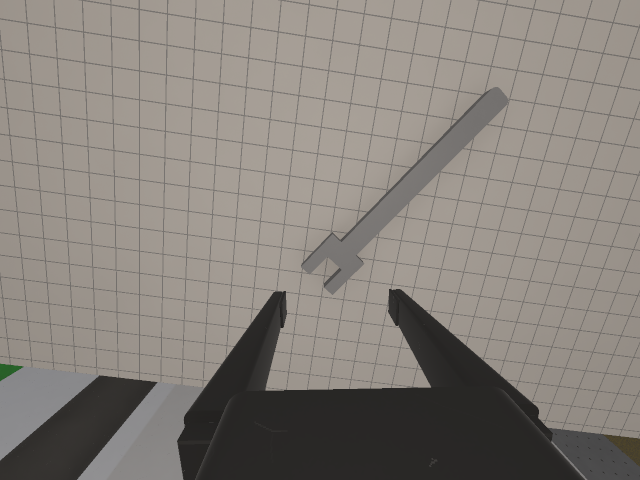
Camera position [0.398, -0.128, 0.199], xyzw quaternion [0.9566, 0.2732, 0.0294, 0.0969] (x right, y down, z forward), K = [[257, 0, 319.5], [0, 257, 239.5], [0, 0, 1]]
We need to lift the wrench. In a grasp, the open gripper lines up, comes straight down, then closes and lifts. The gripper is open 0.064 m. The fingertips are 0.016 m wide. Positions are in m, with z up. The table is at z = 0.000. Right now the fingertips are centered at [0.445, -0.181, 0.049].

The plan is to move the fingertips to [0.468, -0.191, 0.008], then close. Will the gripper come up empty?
Yes.

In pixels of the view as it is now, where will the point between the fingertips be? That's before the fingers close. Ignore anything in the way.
[351, 302]
